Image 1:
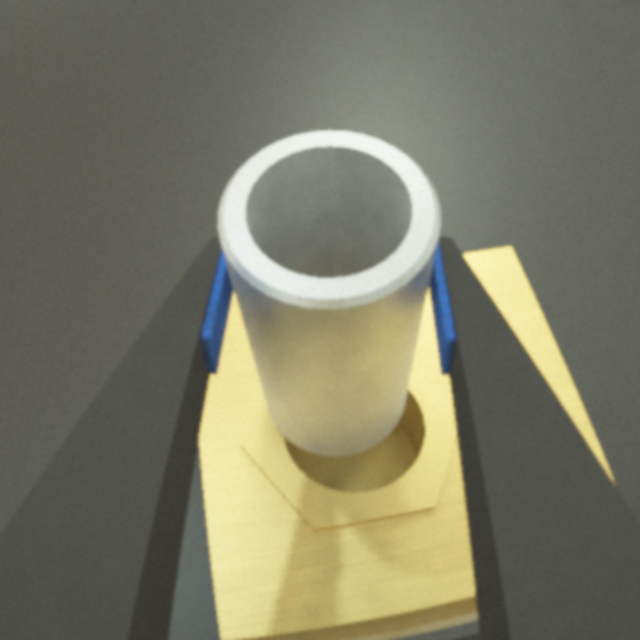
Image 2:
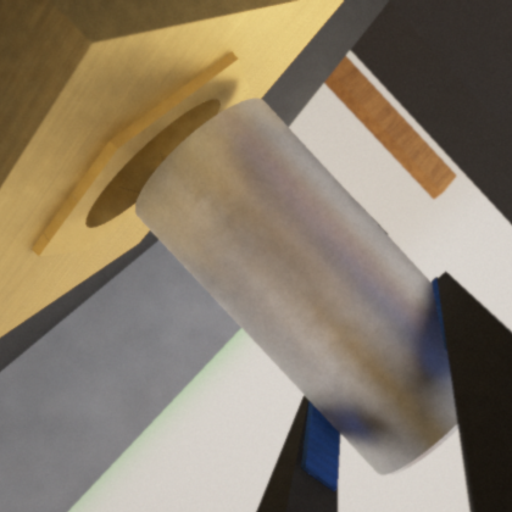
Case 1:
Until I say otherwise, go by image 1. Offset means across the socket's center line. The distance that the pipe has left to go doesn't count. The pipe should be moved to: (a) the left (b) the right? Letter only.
b

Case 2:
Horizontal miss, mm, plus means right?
-5.1 mm

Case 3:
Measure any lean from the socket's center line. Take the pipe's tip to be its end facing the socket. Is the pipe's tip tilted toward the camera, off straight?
No.

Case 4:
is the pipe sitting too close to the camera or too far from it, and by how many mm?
too far from the camera, 8.4 mm

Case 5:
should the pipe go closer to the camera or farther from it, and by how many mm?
closer to the camera, 8.4 mm
